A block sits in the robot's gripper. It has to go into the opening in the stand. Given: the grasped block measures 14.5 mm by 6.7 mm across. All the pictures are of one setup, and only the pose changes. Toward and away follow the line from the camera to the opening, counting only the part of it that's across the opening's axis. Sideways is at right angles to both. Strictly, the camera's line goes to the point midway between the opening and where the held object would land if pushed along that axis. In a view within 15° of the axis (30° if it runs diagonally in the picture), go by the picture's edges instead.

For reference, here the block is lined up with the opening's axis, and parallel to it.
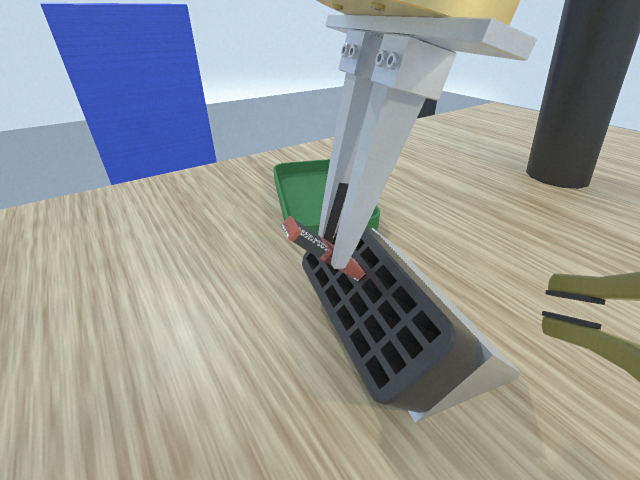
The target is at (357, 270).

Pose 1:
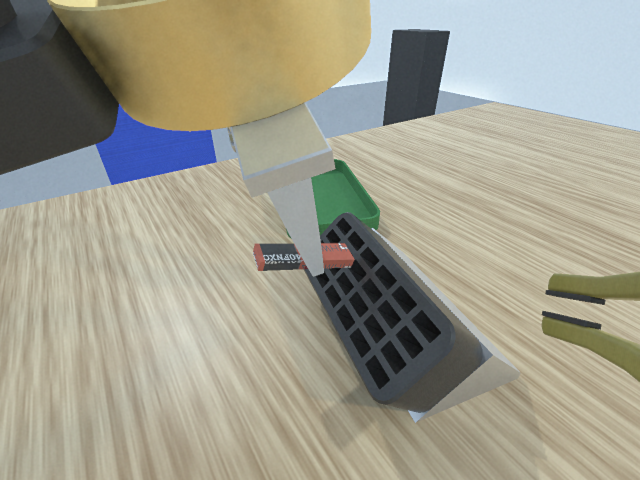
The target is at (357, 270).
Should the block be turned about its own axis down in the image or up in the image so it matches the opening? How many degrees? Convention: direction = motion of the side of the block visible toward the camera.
up, 7 deg

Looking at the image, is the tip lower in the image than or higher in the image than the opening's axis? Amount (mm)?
higher, 4.6 mm

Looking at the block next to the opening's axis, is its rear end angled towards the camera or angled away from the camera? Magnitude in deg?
away, 7 deg

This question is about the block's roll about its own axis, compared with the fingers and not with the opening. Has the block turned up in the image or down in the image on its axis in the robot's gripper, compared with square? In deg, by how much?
up, 8 deg

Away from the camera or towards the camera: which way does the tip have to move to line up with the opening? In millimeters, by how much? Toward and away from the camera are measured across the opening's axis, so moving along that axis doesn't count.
towards, 5.7 mm

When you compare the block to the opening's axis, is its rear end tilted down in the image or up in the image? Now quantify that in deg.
down, 29 deg

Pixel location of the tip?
(347, 255)

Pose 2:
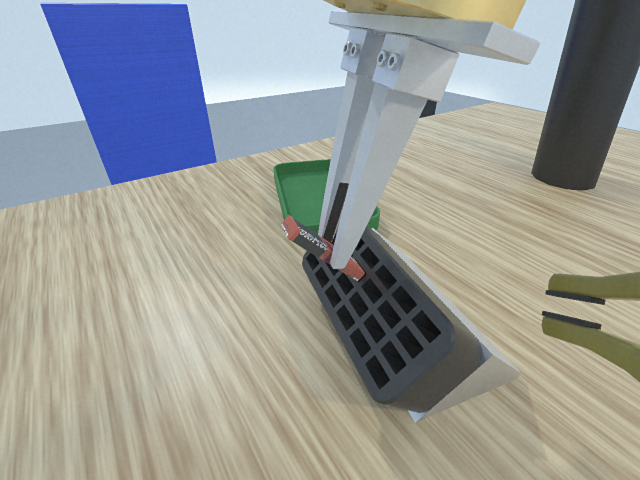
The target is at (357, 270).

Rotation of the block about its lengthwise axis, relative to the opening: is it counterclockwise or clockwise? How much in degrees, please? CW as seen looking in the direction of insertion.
0 deg

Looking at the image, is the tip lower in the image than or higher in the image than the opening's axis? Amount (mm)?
0.0 mm

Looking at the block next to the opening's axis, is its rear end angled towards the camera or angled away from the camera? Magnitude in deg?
0 deg

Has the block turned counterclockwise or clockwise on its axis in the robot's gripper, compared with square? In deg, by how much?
counterclockwise, 2 deg

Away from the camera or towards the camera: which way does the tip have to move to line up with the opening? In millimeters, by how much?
away, 0.1 mm

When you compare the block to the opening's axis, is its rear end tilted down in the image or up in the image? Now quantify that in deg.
0 deg

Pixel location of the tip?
(355, 269)

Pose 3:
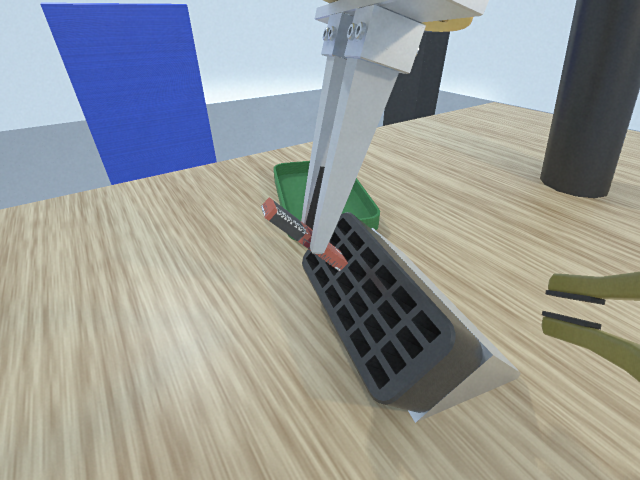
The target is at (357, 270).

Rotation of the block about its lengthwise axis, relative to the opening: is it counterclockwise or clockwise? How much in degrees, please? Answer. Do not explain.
0 deg

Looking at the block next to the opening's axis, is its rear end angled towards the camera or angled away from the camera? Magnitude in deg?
away, 5 deg

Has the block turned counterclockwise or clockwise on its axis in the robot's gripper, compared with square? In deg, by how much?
0 deg

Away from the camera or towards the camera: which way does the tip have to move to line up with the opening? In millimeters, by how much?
towards, 3.7 mm

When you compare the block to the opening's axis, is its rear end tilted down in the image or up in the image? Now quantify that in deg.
up, 3 deg

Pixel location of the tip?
(339, 260)

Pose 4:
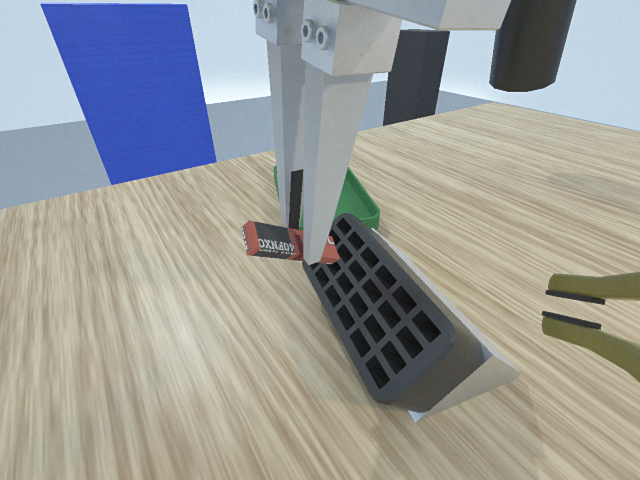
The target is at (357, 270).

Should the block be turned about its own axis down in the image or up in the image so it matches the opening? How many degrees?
up, 23 deg

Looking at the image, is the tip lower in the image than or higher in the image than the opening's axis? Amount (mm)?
higher, 1.9 mm

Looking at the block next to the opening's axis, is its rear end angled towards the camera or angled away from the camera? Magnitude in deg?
towards, 11 deg

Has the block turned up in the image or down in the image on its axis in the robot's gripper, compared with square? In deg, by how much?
down, 23 deg

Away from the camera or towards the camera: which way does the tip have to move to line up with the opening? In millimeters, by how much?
towards, 1.9 mm

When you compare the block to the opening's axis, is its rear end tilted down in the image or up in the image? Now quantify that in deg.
down, 16 deg

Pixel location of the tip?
(331, 250)

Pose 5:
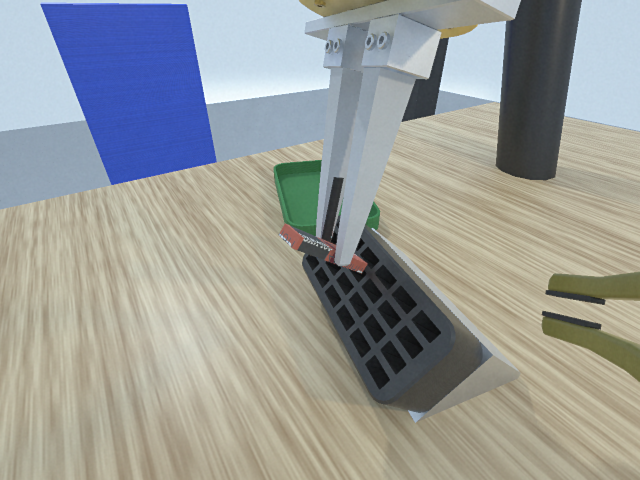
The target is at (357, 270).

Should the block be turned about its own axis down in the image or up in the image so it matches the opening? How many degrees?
down, 10 deg

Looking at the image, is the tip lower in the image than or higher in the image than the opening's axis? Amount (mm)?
higher, 4.0 mm

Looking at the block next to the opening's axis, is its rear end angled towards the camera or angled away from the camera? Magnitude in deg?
towards, 8 deg

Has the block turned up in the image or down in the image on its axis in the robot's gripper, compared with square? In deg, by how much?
down, 1 deg

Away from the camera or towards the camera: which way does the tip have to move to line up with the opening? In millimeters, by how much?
away, 0.9 mm

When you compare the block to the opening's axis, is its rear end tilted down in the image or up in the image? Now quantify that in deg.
down, 7 deg

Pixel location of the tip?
(356, 262)
